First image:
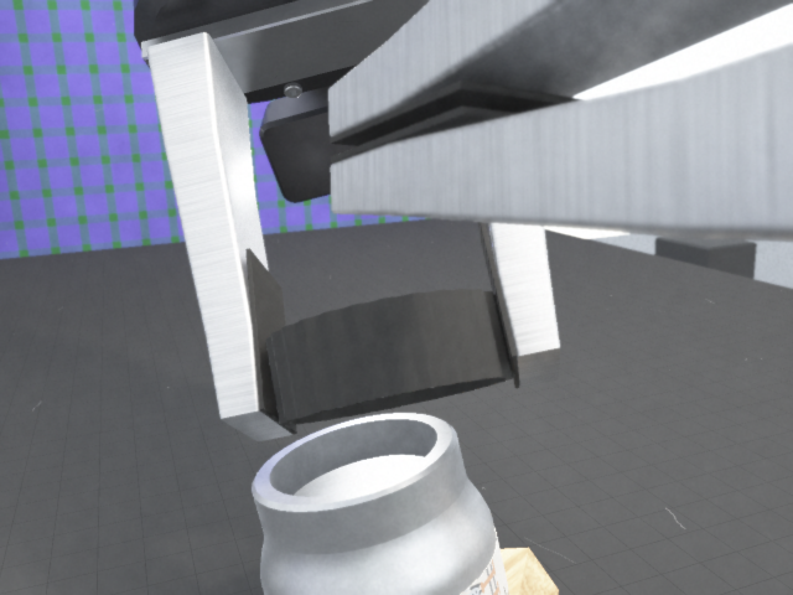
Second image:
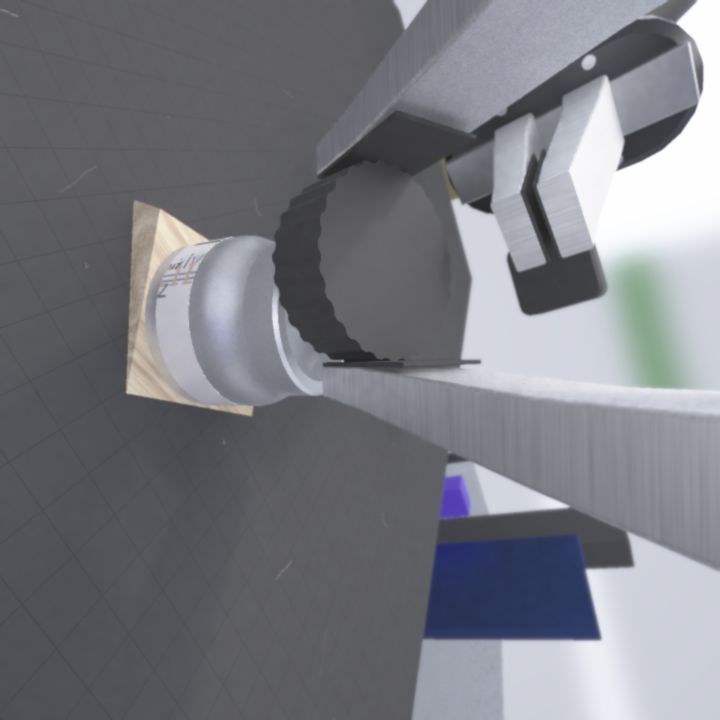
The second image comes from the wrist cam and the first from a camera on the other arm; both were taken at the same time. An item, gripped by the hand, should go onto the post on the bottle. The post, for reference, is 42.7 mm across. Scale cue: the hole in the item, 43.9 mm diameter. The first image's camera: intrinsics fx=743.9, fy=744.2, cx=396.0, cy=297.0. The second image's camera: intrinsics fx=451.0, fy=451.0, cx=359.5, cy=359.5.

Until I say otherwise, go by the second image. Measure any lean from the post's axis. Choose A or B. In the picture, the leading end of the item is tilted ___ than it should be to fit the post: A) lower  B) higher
A
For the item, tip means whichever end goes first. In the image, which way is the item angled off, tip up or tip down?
Tip down
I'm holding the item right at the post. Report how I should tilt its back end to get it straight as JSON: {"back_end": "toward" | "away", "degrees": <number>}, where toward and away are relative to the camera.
{"back_end": "away", "degrees": 21}
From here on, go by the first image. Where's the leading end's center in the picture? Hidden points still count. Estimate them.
[398, 401]
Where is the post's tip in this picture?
[353, 453]
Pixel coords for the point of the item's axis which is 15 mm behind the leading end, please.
[383, 328]
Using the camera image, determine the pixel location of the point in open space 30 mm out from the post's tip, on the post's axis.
[316, 313]
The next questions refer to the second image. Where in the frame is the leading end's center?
[347, 273]
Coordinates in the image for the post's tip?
[320, 317]
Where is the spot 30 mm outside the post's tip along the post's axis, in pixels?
[426, 310]
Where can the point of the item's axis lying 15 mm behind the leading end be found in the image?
[389, 264]
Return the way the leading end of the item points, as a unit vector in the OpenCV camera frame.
[-0.70, 0.01, 0.71]
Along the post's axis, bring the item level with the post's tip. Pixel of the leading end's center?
[318, 276]
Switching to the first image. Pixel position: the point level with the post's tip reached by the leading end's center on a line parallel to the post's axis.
[408, 442]
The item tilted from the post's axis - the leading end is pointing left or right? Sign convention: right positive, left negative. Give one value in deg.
-3
